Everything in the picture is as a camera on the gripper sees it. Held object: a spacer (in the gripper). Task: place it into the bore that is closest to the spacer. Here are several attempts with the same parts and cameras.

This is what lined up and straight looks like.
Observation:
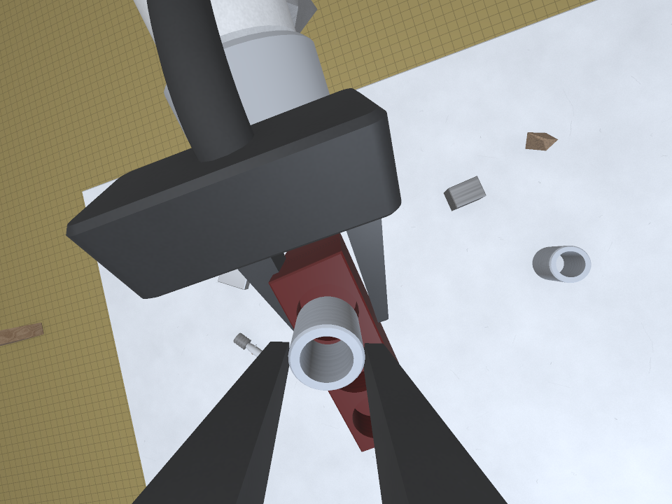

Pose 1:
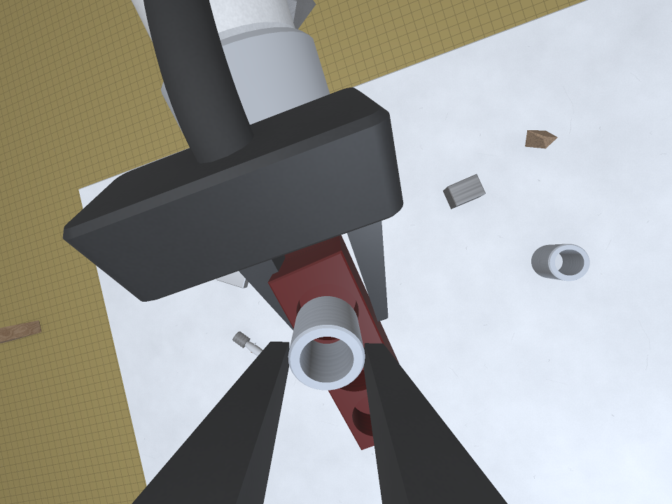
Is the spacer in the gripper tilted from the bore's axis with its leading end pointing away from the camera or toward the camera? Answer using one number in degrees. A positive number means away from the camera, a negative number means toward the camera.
0

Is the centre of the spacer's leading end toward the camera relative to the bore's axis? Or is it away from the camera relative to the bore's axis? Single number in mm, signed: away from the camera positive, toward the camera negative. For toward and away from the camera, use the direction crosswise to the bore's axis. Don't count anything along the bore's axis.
0.0

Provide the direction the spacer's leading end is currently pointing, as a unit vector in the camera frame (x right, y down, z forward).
[-0.03, -0.28, 0.96]

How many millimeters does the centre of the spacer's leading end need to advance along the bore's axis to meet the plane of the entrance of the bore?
10.8 mm

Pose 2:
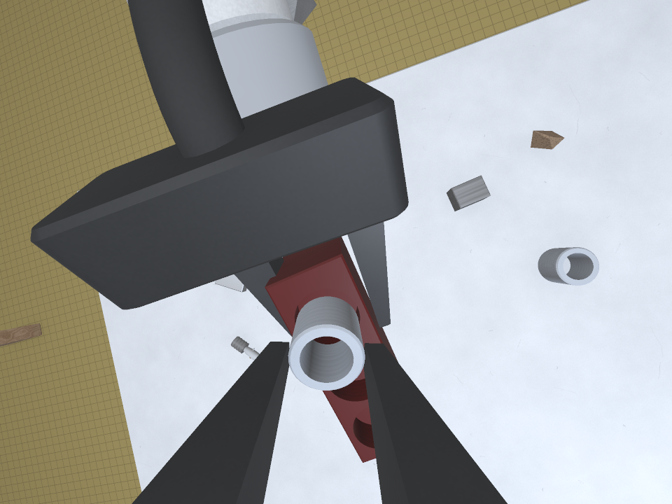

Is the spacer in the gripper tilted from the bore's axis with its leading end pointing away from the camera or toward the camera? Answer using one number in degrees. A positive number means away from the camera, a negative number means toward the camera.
0

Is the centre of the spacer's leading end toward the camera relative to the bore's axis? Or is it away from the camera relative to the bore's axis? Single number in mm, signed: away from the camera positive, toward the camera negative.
0.4

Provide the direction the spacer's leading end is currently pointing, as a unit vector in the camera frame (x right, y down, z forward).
[-0.02, -0.26, 0.96]

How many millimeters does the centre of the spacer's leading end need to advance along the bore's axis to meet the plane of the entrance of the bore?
4.6 mm

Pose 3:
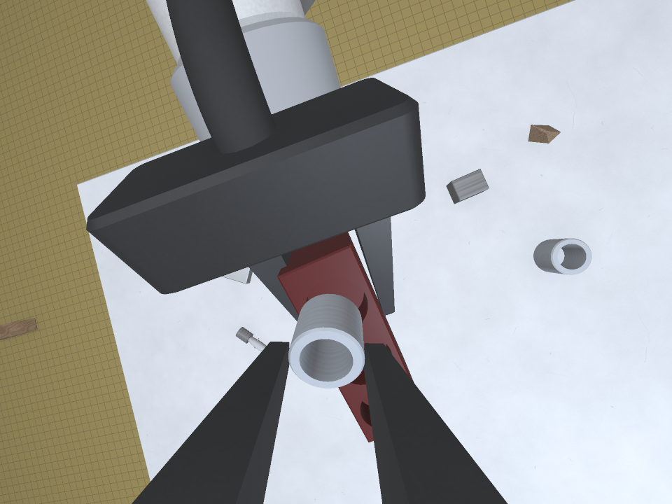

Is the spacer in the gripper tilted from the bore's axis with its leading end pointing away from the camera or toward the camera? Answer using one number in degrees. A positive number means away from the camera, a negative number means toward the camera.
-4

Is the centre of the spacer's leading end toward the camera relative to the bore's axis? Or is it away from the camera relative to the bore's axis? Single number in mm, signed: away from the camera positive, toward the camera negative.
0.6

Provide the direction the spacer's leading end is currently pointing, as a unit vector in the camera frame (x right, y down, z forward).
[0.04, -0.36, 0.93]

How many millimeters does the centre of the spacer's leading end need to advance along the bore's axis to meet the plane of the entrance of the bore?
11.8 mm

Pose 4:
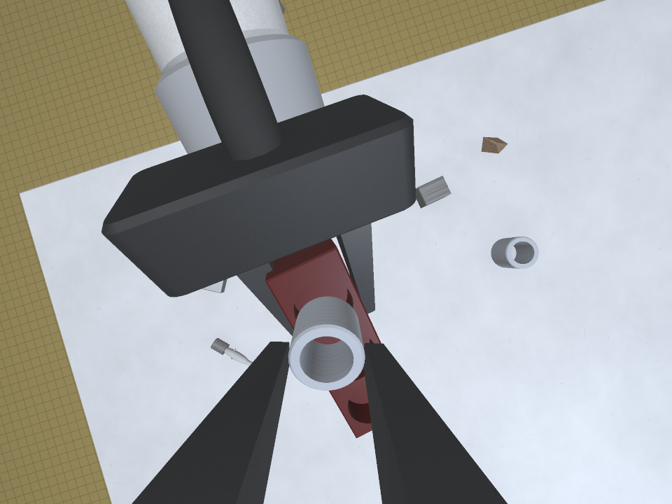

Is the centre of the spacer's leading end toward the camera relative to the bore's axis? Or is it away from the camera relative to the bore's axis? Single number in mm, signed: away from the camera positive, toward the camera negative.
0.3

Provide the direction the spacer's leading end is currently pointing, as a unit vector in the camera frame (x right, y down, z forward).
[-0.02, -0.26, 0.96]

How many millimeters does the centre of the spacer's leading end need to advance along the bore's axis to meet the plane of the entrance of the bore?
16.7 mm

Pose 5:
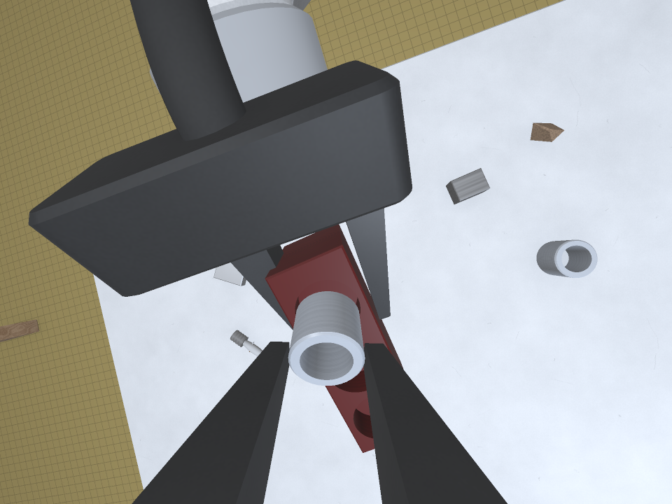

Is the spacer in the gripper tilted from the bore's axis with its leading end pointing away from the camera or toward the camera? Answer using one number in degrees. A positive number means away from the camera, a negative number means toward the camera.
-12

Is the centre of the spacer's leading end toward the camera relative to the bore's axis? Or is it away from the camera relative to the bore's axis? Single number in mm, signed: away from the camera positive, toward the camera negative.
0.0

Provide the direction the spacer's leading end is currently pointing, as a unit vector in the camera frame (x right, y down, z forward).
[-0.01, -0.47, 0.88]

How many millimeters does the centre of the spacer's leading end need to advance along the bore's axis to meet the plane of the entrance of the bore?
6.0 mm
